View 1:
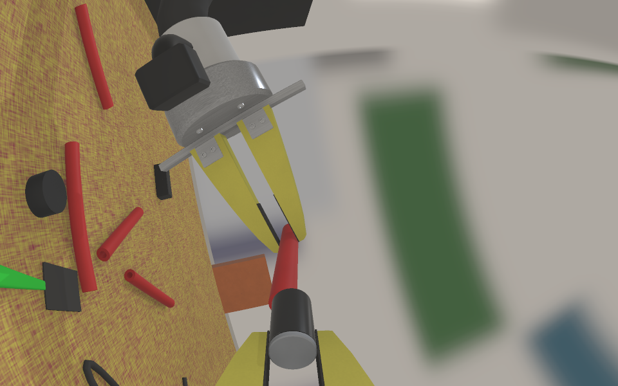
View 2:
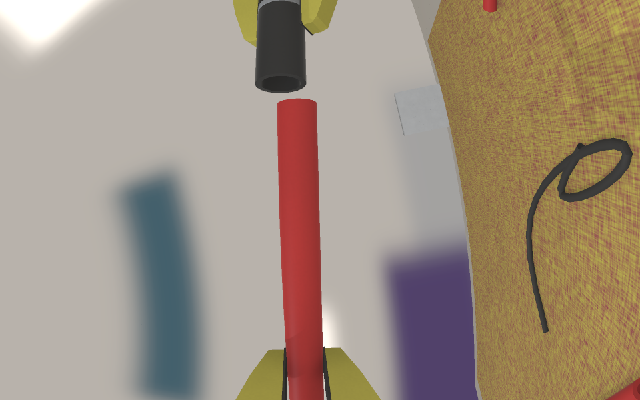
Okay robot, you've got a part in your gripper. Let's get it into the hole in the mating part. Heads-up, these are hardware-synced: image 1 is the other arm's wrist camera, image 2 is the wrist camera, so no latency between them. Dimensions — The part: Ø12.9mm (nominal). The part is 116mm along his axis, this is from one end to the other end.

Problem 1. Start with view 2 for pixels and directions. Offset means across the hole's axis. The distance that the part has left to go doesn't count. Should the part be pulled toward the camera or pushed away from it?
pulled

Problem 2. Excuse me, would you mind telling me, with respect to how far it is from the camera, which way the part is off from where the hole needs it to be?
Too far from the camera

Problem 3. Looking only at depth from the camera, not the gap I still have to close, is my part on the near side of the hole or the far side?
It's on the far side.

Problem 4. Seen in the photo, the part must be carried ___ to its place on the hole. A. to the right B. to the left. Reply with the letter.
B

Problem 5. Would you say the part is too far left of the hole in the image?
No

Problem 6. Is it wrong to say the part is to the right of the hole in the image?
No

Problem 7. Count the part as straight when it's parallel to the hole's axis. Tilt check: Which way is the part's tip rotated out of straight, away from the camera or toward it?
The tip is rotated 4° toward the camera.

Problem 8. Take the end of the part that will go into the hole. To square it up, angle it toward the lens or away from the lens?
Away from the lens
